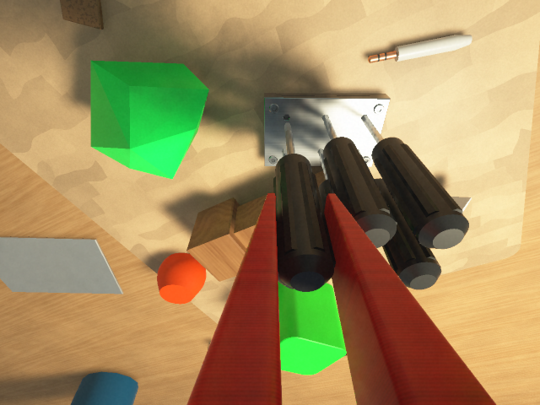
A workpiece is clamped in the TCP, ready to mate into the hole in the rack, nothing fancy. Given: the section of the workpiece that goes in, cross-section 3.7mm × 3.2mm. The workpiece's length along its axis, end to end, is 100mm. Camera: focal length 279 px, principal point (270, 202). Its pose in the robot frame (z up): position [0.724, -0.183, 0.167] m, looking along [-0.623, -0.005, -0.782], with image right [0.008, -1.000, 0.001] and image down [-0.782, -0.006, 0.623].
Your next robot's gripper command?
It's lined up and straight, so push it straight in.
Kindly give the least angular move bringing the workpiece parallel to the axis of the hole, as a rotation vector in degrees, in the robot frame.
[0, 0, 0]
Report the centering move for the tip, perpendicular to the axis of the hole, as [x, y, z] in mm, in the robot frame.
[0.0, 0.0, 0.0]
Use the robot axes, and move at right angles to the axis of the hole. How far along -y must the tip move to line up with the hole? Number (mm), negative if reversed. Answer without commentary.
0.0
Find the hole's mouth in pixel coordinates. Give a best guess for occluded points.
(286, 117)
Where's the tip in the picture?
(287, 125)
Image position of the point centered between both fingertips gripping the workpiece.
(299, 211)
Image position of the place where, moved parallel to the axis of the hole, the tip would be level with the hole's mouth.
(286, 117)
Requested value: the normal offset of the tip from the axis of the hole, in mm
0.0
